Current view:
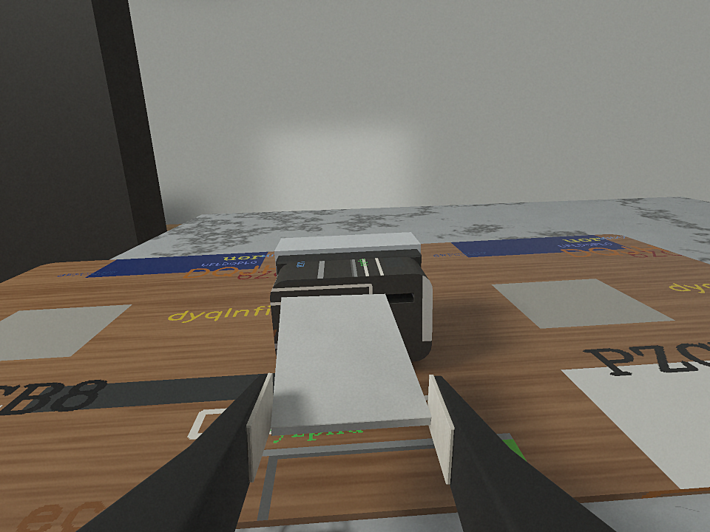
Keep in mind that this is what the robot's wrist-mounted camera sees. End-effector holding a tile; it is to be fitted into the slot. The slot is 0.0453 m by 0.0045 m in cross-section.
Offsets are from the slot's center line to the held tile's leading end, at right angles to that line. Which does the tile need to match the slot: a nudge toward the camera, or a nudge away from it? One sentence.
It needs a nudge away from the camera.
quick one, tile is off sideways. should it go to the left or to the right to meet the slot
to the right
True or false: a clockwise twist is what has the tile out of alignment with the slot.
True
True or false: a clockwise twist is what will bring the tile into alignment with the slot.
False
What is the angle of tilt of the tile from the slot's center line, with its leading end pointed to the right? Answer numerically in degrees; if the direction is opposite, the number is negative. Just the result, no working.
-3
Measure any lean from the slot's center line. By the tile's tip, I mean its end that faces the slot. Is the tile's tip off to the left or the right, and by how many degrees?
The left, 3°
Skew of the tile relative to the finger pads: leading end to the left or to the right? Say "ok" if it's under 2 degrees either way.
left
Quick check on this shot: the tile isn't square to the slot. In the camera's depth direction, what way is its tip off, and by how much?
Toward the camera, 8°
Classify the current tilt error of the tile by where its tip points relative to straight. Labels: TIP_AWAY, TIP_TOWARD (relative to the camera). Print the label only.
TIP_TOWARD
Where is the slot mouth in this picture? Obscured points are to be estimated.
[367, 300]
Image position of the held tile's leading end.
[333, 298]
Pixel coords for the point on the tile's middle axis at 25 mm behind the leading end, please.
[338, 331]
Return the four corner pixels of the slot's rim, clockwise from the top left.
[319, 298], [414, 293], [413, 302], [320, 307]
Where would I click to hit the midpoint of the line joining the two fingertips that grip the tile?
[350, 396]
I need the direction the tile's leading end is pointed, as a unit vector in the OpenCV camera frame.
[-0.11, -0.42, 0.90]
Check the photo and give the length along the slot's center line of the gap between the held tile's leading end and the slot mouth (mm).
21.7 mm
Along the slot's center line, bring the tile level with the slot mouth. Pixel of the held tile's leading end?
[334, 282]
